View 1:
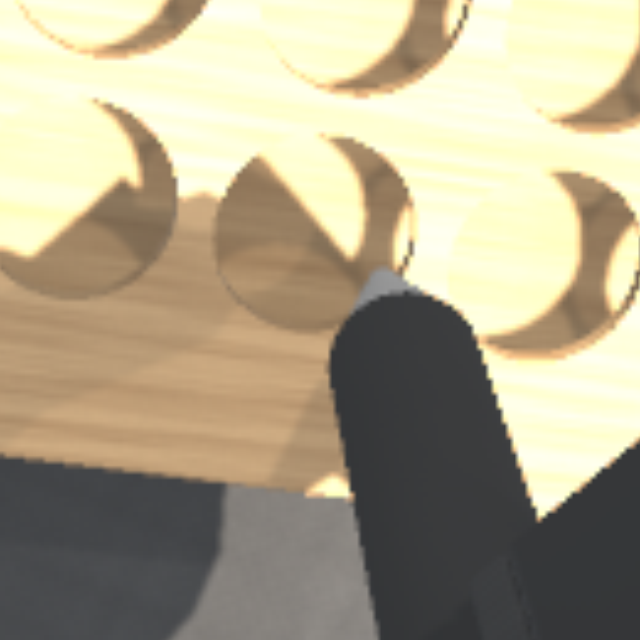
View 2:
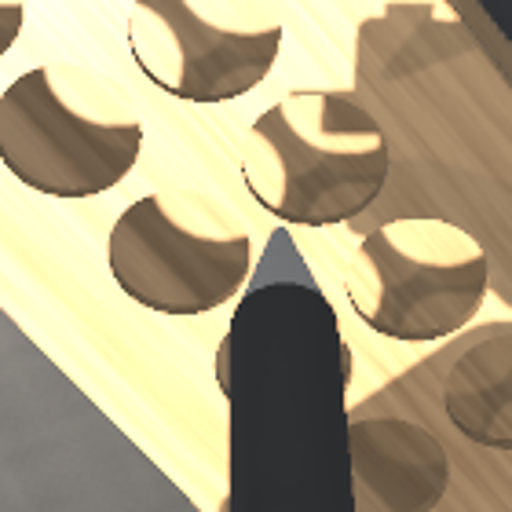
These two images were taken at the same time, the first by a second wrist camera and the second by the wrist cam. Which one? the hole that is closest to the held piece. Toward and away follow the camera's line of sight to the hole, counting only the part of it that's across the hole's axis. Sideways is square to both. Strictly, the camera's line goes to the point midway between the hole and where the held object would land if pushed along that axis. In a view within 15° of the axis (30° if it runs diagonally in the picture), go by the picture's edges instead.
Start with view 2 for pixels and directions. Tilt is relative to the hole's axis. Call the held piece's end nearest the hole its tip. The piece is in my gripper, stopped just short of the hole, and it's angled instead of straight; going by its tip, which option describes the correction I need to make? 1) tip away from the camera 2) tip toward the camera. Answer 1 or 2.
1
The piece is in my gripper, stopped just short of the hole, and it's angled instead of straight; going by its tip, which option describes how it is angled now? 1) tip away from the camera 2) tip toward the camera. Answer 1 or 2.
2
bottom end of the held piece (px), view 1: (381, 280)
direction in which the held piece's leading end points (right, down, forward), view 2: [-0.04, -0.49, 0.87]
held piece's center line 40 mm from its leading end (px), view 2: (291, 498)
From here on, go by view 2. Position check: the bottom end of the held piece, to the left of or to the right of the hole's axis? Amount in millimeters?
left, 4 mm
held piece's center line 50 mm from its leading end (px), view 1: (465, 595)
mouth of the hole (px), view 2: (314, 161)
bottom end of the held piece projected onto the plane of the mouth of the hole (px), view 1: (349, 204)
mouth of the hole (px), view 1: (315, 235)
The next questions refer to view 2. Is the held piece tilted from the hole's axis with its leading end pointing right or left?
left
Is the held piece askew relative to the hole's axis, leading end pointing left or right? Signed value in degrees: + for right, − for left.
-2.2
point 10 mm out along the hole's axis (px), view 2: (315, 204)
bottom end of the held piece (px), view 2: (280, 234)
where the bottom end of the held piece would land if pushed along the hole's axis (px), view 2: (282, 161)
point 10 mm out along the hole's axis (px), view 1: (332, 280)
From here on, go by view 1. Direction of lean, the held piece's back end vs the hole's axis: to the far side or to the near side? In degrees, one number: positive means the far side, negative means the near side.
-2.5
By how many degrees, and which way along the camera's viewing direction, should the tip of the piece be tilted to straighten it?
2.5° toward the camera
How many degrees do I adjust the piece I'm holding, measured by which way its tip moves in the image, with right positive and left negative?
-3.2°
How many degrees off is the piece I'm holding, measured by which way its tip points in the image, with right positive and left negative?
3.2°
